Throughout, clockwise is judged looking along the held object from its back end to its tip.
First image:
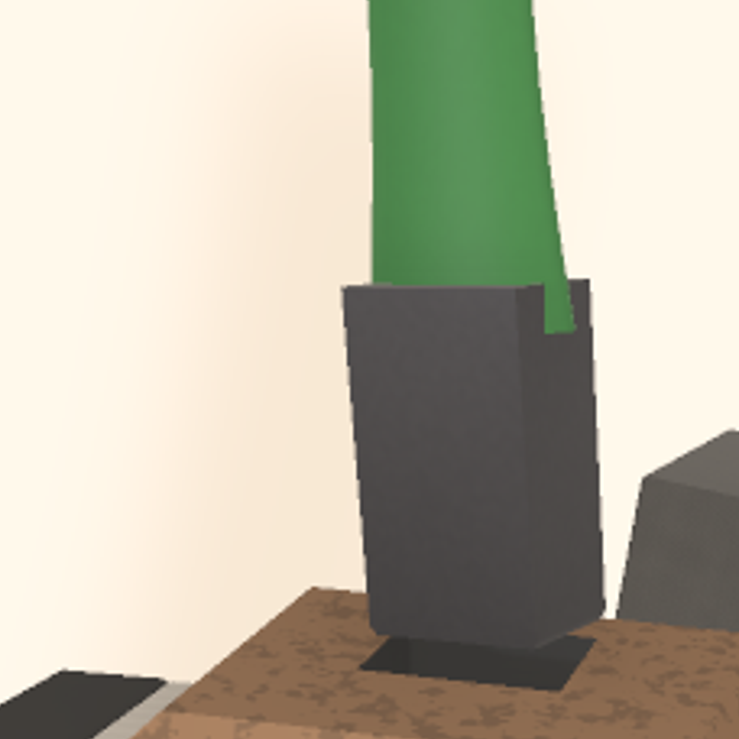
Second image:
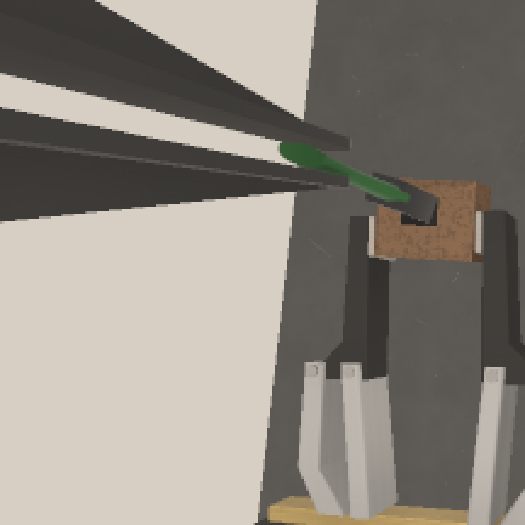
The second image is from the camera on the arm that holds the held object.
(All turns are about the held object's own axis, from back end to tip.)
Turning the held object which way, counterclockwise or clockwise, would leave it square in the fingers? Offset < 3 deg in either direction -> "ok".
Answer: counterclockwise
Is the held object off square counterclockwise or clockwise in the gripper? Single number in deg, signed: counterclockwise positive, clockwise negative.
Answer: -14
